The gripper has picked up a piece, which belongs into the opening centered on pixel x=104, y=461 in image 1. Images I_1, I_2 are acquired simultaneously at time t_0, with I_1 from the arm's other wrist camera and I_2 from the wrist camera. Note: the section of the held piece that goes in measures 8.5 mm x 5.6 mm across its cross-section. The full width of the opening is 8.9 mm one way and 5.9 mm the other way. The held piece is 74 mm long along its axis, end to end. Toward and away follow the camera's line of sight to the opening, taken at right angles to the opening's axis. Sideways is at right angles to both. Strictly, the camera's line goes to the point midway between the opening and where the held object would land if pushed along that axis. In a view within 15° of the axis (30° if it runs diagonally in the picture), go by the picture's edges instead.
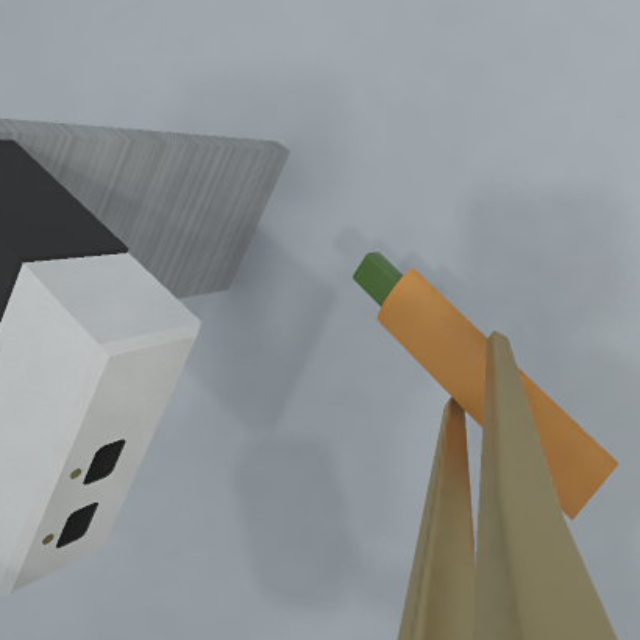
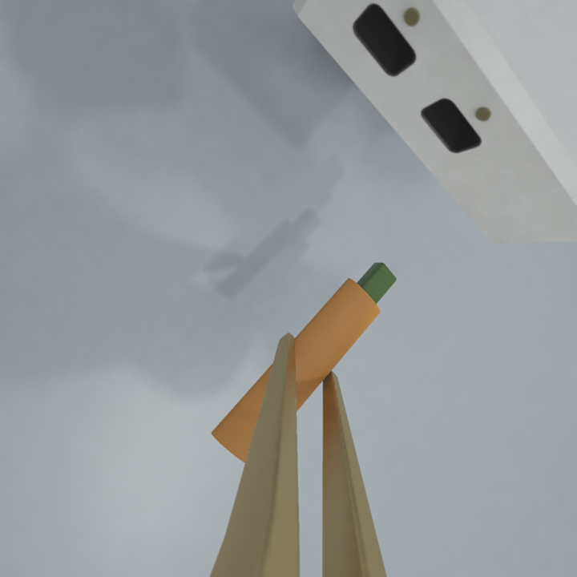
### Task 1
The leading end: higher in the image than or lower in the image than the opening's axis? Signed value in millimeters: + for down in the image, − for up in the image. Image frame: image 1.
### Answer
-65.5
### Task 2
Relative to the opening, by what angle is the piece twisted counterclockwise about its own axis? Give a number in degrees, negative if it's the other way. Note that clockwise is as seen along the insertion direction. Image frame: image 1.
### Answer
0
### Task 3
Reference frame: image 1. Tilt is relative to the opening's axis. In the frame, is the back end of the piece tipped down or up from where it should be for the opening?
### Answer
down
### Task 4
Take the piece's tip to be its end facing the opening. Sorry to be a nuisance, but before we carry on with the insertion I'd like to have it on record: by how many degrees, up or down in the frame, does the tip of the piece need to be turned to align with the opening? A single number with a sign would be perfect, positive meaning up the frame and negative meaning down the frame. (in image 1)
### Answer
-6°
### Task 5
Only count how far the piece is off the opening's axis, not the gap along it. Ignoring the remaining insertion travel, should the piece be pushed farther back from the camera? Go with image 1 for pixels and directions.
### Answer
No.
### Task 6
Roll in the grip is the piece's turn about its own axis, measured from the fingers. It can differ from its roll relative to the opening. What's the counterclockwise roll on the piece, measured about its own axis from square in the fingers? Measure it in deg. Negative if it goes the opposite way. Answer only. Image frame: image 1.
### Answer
0
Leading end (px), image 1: (365, 264)
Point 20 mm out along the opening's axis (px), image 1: (166, 535)
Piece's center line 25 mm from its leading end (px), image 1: (433, 332)
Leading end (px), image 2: (385, 270)
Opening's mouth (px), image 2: (450, 127)
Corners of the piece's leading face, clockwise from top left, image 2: (374, 262), (383, 262), (397, 279), (388, 279)
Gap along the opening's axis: 0.6 mm
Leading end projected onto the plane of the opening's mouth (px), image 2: (386, 269)
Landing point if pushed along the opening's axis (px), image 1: (363, 263)
